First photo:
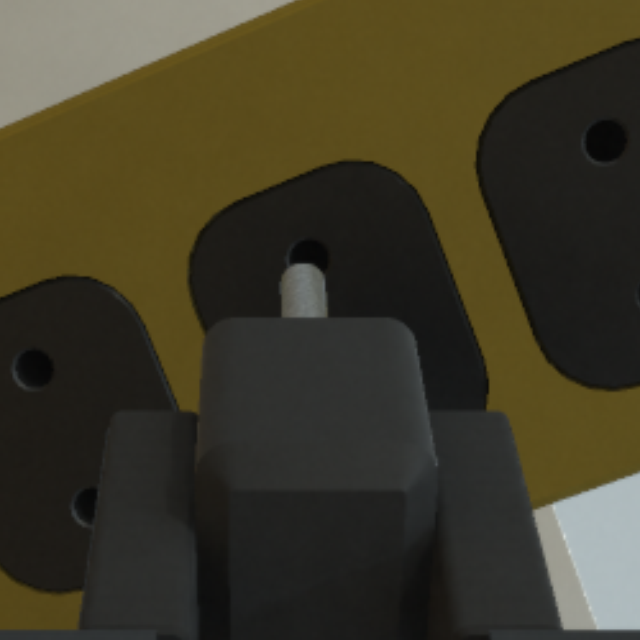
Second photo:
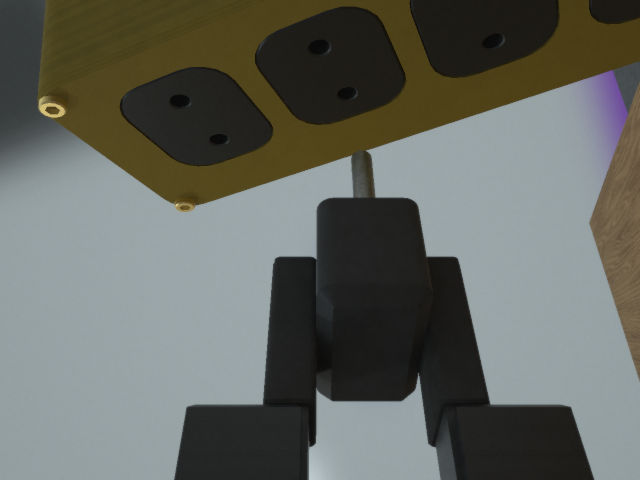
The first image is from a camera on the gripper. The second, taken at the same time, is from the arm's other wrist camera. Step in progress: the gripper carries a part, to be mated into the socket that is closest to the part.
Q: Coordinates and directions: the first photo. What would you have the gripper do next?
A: Tilt the part's back end 6.7 degrees left and 20.1 degrees up in the image, pivoting on its tip. Roll it 23.3 degrees counterclockwise, as seen from its back end. Shift the part 1.2 mm right and 0.8 mm down in the image. Then guide it straight in.
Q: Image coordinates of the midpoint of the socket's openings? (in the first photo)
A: (337, 332)
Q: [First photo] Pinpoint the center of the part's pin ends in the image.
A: (301, 365)
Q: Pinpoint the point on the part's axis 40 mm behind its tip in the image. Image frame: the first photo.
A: (312, 598)
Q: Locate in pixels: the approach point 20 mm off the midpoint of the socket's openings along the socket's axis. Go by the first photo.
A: (323, 355)
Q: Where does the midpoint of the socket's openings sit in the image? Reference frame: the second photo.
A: (333, 72)
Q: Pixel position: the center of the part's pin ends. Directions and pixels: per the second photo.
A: (359, 192)
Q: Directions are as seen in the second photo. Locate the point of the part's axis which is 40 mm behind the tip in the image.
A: (369, 337)
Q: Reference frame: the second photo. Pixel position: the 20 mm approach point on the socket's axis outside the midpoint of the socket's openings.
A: (345, 140)
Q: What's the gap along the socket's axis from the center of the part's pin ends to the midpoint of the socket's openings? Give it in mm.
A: 33.5 mm
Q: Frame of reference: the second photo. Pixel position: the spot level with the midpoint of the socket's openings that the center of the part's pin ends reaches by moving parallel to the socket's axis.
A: (338, 74)
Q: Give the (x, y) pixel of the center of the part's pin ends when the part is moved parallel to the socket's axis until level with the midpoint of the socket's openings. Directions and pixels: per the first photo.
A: (327, 326)
